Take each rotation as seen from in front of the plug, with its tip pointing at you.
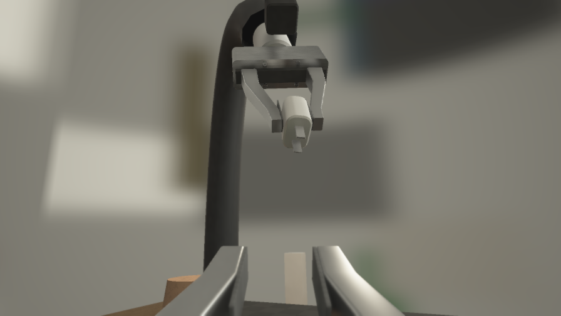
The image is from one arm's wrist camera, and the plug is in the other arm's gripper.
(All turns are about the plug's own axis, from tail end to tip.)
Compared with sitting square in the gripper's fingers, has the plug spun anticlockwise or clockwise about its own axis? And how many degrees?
clockwise, 7 degrees
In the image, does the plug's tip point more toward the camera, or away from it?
toward
